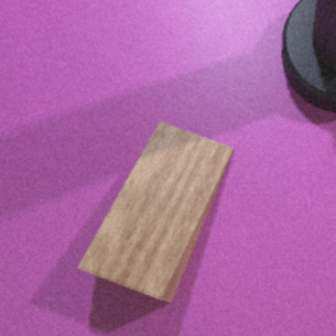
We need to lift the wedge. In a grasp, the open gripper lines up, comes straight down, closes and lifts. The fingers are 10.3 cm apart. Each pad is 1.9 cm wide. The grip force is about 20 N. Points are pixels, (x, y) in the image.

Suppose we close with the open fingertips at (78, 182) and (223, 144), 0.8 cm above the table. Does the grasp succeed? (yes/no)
no
